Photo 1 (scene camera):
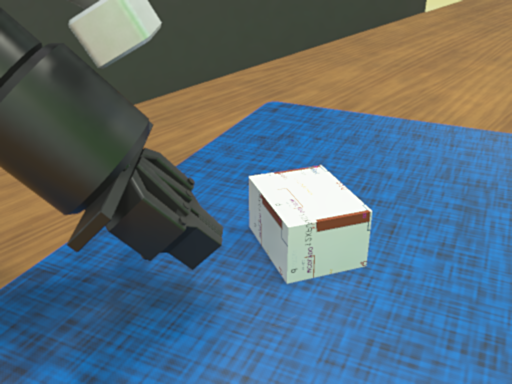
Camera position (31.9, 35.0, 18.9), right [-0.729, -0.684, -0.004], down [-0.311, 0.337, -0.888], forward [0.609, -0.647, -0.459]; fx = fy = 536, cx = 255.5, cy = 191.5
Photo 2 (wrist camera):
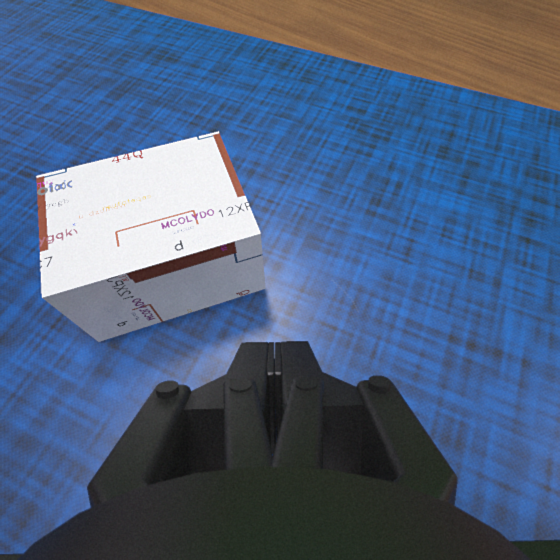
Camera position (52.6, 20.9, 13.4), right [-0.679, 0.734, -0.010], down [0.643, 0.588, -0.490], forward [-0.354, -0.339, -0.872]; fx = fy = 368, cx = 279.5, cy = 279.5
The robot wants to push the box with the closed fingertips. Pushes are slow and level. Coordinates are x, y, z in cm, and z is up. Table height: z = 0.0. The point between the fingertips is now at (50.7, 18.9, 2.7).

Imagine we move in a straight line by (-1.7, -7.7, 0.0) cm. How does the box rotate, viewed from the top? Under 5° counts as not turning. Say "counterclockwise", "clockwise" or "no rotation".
counterclockwise

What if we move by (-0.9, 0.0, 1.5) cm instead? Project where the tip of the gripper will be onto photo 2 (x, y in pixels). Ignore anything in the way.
(297, 338)

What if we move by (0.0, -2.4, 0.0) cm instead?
(219, 325)

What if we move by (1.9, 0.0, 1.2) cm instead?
(222, 421)

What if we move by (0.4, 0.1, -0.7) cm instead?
(271, 396)

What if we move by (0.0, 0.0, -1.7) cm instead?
(275, 390)

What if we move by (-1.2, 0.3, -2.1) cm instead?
(306, 375)
